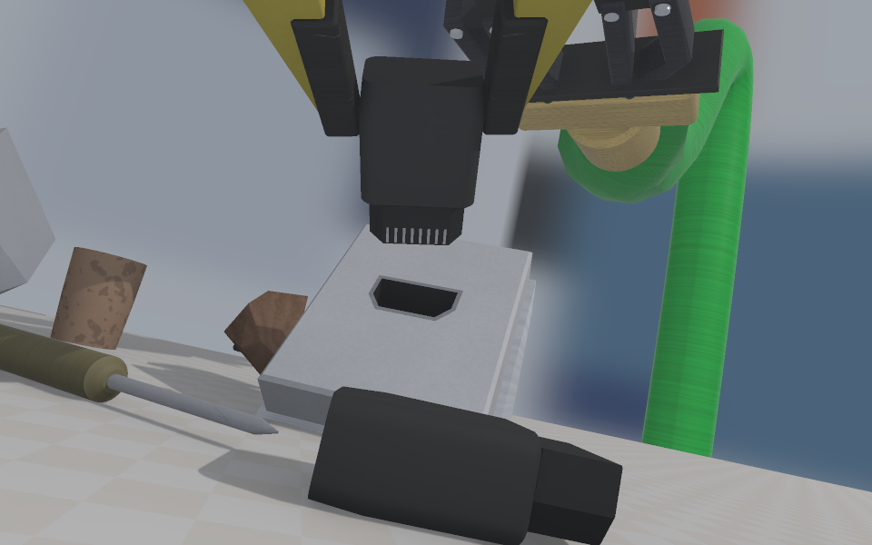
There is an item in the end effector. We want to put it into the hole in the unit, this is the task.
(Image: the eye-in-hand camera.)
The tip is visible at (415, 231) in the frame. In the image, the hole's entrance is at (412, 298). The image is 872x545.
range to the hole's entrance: 13.3 cm
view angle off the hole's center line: 49°
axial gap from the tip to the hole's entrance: 20 mm
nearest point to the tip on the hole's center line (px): (410, 222)
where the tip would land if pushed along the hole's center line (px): (417, 307)
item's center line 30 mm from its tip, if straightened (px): (412, 83)
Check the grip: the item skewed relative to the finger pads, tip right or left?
left
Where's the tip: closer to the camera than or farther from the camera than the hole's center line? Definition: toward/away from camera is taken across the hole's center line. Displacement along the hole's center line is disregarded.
closer
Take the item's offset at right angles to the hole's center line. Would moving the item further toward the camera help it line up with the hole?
No
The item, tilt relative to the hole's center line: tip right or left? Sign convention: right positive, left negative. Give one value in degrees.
-3
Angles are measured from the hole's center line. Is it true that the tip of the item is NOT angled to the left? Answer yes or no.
no
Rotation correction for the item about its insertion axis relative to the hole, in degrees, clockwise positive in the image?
+18
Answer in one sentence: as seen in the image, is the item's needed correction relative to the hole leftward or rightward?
Its needed correction is leftward.
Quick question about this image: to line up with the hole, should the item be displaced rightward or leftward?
It should be displaced leftward.
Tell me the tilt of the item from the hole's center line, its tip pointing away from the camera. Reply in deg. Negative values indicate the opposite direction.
2
